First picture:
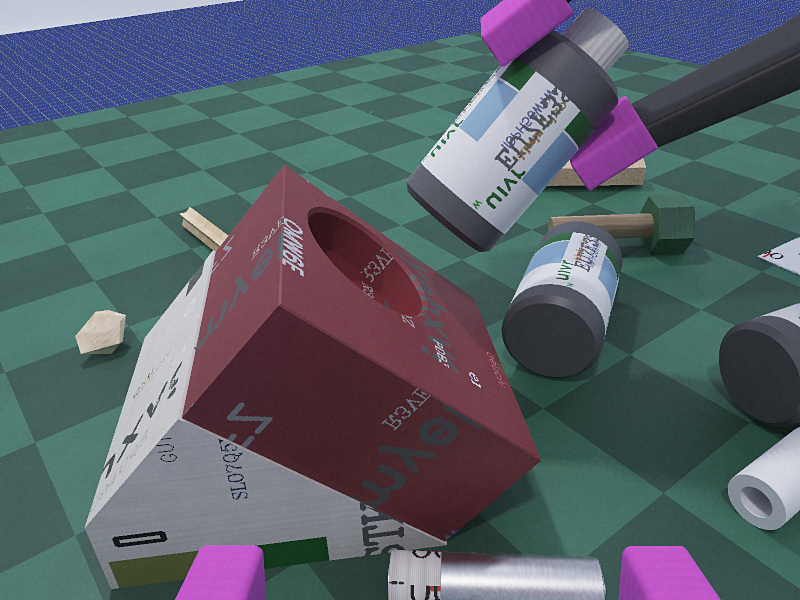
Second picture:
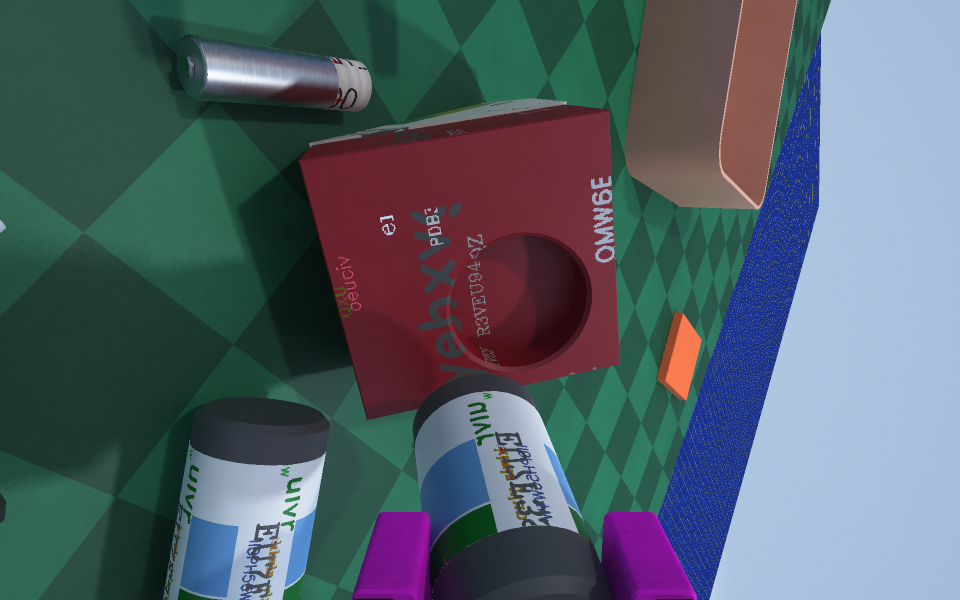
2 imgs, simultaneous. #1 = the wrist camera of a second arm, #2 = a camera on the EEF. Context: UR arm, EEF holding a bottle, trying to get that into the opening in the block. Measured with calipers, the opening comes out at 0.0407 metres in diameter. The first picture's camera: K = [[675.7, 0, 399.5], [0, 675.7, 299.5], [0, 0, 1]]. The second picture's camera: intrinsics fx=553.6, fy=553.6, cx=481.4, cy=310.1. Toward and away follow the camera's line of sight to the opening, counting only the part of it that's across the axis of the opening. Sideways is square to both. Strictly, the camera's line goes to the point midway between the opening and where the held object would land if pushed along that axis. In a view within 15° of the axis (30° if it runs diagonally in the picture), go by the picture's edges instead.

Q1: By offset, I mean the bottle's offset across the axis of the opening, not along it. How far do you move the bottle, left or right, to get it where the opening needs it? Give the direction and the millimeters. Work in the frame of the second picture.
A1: 25.1 mm right

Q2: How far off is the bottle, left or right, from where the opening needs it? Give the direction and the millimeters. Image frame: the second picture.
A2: 25.1 mm left

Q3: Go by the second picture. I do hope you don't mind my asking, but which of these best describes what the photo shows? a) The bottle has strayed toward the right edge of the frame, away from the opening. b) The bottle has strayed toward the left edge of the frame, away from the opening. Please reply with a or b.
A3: b

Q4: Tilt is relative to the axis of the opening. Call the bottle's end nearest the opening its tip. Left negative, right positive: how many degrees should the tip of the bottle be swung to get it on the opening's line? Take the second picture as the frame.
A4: -3°

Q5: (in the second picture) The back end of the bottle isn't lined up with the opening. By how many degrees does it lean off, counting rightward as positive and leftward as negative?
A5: -3°

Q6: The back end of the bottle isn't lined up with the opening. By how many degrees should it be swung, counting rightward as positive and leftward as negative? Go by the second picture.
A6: +3°

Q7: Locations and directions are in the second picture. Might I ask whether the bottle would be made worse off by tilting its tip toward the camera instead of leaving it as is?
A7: Yes

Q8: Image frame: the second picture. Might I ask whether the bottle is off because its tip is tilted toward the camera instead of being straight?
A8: Yes

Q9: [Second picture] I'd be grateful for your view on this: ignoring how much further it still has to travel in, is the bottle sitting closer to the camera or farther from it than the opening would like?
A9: farther
